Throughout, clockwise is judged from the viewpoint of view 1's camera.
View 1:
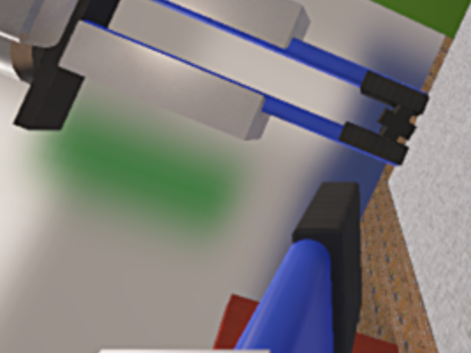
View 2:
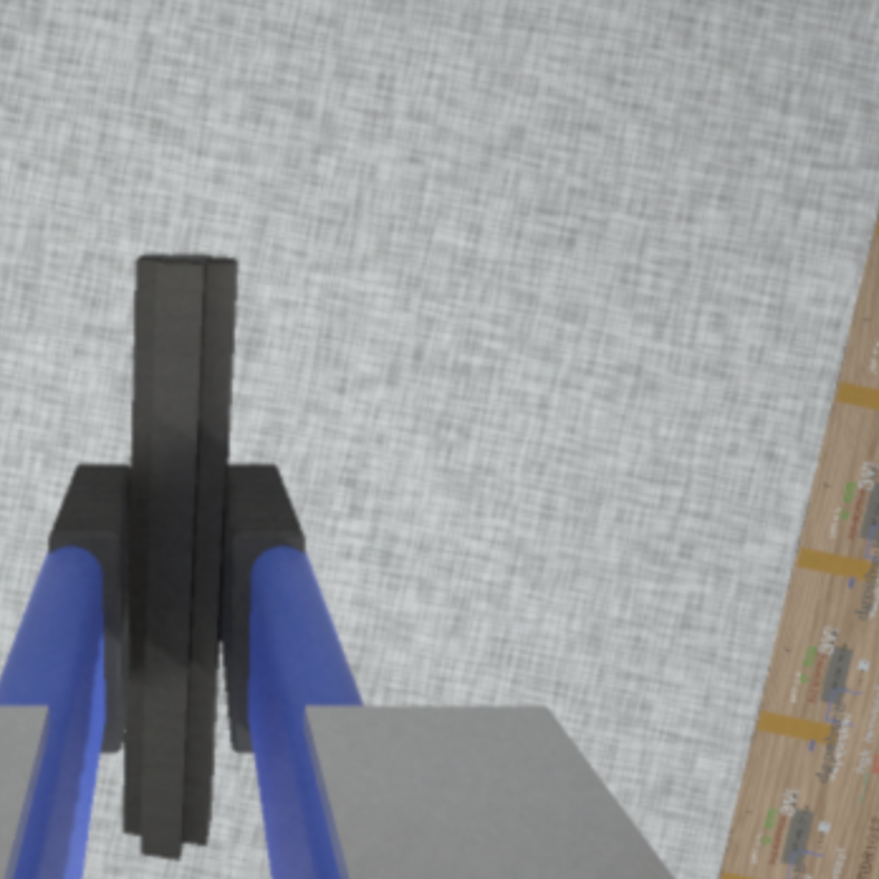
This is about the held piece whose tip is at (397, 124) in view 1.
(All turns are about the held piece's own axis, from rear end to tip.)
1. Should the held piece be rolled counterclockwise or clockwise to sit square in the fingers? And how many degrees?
9° counterclockwise
